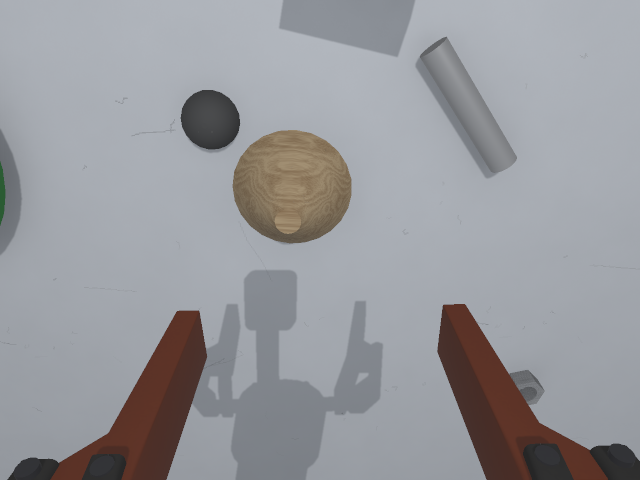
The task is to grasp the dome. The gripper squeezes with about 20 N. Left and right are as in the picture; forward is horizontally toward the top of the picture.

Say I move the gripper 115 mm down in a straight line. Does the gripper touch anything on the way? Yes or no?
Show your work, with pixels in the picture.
Path of the gripper's tip: (321, 331) to (318, 206)
Height above the table: 161 mm to 46 mm
Nothing is in the way.
Answer: No
